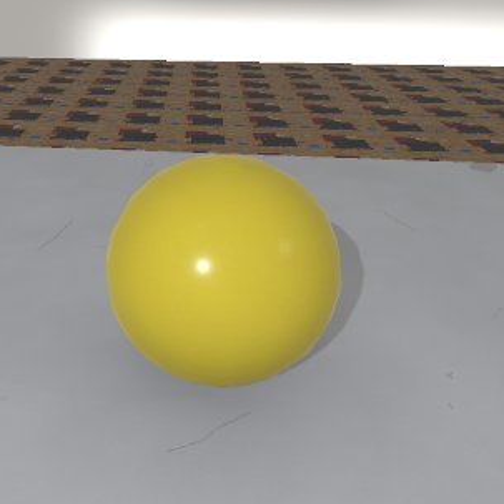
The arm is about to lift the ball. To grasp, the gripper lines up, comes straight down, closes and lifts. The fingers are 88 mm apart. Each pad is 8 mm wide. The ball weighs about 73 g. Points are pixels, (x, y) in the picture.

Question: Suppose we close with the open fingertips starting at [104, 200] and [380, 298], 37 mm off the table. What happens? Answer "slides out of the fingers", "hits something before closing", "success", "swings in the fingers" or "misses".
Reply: success
